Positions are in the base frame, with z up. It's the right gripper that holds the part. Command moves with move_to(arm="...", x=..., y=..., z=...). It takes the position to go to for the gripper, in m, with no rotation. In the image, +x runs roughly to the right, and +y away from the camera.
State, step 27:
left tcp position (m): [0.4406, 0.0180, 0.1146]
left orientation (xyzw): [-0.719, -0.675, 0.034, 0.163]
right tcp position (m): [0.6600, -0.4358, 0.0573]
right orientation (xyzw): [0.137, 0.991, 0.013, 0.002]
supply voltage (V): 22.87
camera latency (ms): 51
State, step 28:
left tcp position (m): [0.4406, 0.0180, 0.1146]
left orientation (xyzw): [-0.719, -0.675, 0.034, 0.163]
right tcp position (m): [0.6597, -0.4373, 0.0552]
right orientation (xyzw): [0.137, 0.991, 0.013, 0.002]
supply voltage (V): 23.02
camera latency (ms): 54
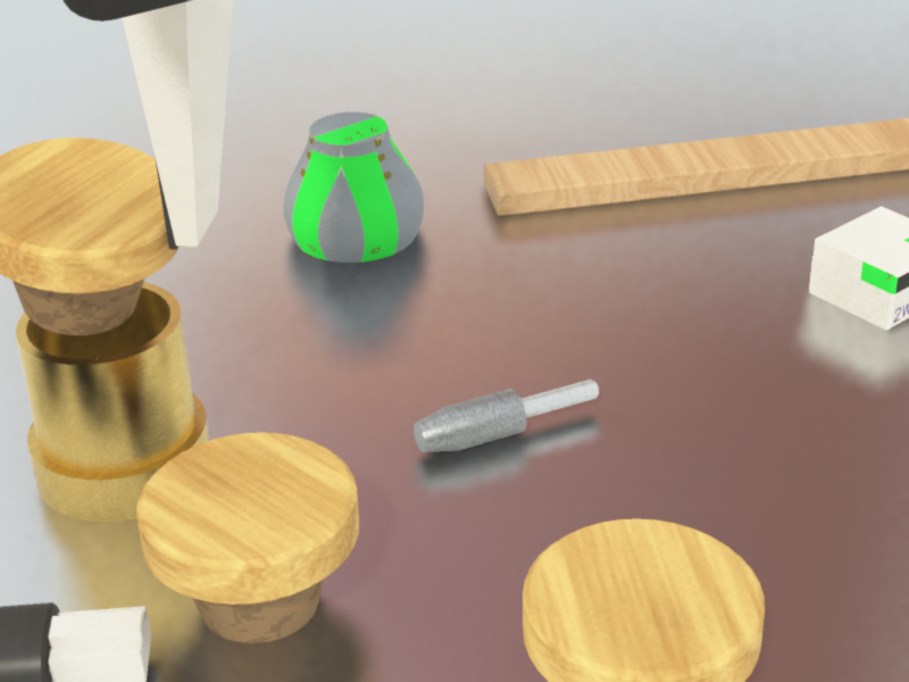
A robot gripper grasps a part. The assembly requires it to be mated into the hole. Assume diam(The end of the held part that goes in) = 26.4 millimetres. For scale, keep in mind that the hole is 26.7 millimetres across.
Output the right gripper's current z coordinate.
0.0552
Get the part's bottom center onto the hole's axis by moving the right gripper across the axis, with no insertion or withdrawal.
move_to(arm="right", x=0.6626, y=-0.4375, z=0.0552)
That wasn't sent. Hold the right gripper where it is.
move_to(arm="right", x=0.6597, y=-0.4373, z=0.0552)
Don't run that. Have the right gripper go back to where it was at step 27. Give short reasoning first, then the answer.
Now at [0.6597, -0.4373, 0.0552]
Move by [0.0003, 0.0015, 0.0021]
x: 0.6597 + 0.0003 = 0.6600
y: -0.4373 + 0.0015 = -0.4358
z: 0.0552 + 0.0021 = 0.0573
Answer: move_to(arm="right", x=0.6600, y=-0.4358, z=0.0573)
